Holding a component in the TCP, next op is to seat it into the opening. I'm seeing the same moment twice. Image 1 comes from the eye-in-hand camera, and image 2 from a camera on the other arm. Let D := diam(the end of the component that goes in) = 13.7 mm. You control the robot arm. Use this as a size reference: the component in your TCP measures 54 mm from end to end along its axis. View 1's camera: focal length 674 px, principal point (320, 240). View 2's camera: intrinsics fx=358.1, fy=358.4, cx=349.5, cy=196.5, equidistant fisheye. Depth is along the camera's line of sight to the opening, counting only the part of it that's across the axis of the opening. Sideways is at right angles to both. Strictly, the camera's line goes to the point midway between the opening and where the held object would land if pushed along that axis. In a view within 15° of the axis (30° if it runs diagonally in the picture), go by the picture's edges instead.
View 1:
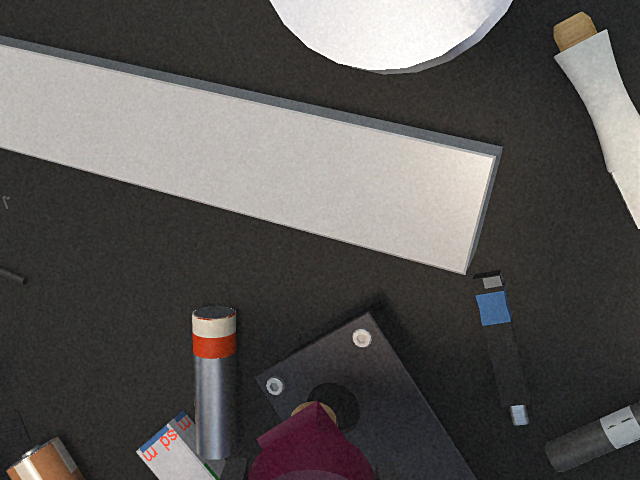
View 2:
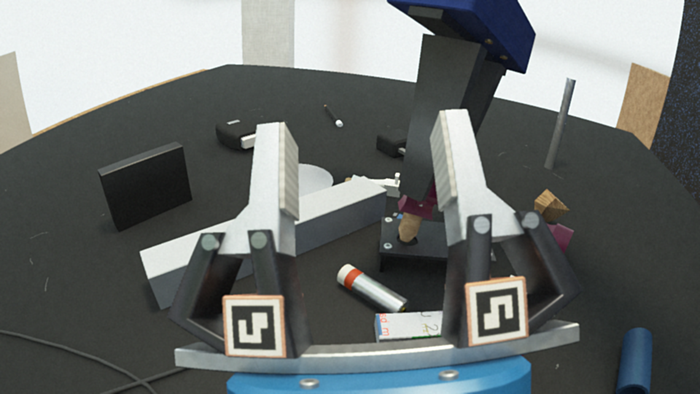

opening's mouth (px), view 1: (333, 408)
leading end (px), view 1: (313, 411)
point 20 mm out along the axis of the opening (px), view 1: (311, 441)
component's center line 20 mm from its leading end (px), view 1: (312, 448)
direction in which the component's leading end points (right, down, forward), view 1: [0.00, -0.24, 0.97]
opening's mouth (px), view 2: (407, 238)
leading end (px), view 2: (404, 239)
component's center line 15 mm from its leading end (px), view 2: (411, 220)
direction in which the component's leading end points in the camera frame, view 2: [-0.26, 0.92, 0.29]
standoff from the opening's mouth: 2.4 mm
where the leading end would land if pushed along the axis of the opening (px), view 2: (404, 242)
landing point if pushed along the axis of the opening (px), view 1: (316, 408)
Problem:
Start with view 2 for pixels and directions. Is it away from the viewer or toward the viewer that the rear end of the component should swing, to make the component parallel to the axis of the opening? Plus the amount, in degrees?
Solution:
16° toward
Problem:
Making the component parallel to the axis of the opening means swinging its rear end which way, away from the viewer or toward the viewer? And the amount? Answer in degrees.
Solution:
16° toward
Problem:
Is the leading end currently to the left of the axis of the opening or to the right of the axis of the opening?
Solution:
left
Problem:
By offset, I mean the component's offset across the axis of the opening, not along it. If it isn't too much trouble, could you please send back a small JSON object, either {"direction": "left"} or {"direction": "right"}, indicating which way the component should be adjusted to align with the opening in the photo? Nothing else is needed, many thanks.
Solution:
{"direction": "right"}
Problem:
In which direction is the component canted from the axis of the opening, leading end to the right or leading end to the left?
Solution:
left
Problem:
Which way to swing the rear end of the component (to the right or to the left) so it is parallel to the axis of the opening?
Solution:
left
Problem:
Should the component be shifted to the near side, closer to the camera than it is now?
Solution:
No
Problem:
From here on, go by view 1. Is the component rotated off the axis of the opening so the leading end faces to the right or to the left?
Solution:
left
